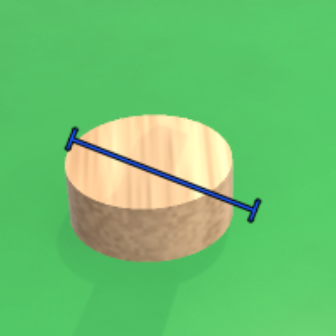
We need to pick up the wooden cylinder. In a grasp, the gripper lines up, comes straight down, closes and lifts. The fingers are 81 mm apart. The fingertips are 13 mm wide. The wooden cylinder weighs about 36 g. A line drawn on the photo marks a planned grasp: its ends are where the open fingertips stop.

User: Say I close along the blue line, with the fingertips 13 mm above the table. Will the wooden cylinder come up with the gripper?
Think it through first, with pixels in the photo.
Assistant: Open fingertips: (71, 139) and (254, 210)
Way in: clear.
The fingers overlap it by 9 mm from their tips.
Width at the pads: 57 mm
Once gripped, the pads press on it head-on.
Weight: about 36 g
Center of mass: (149, 185), 6 mm horizontally from the middle of where it's gripped
The pads can hold that.
Answer: Yes.
